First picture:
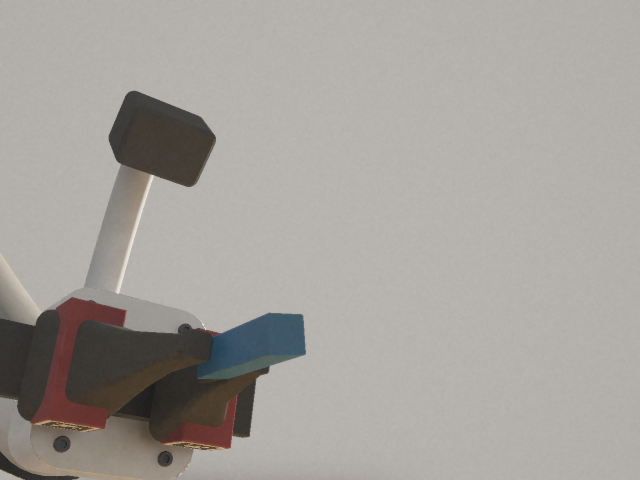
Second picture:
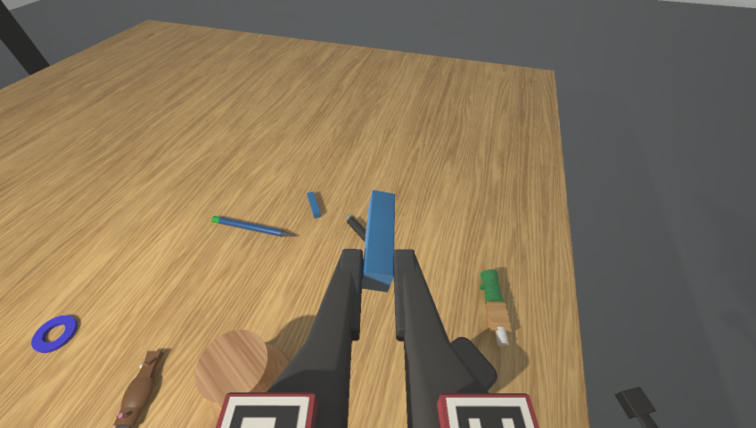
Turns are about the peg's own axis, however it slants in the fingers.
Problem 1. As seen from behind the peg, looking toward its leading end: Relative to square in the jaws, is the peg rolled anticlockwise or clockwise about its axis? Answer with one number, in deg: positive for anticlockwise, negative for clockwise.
-10.4
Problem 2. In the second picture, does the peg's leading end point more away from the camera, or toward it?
away
